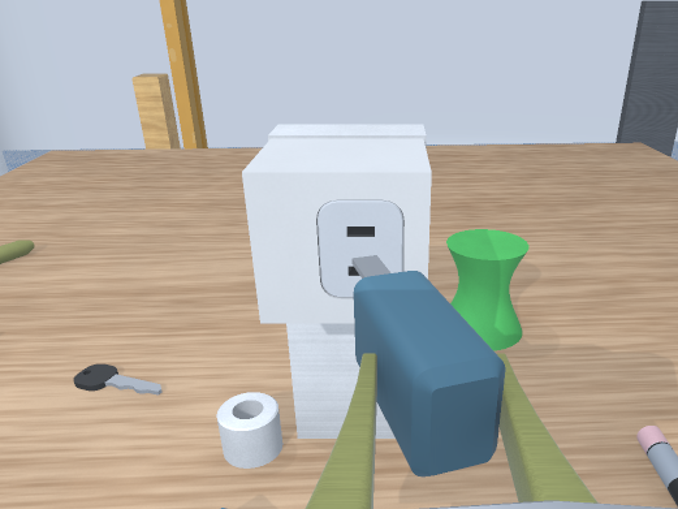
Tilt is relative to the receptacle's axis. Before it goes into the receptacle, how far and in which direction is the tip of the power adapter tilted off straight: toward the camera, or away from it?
2.8° away from the camera

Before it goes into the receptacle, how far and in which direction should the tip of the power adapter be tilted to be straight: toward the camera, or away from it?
2.8° toward the camera

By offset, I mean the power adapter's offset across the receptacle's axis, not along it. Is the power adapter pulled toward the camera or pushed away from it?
pulled

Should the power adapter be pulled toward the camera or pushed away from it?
pushed

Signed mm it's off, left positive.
-1.8 mm

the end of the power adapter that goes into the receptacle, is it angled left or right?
left
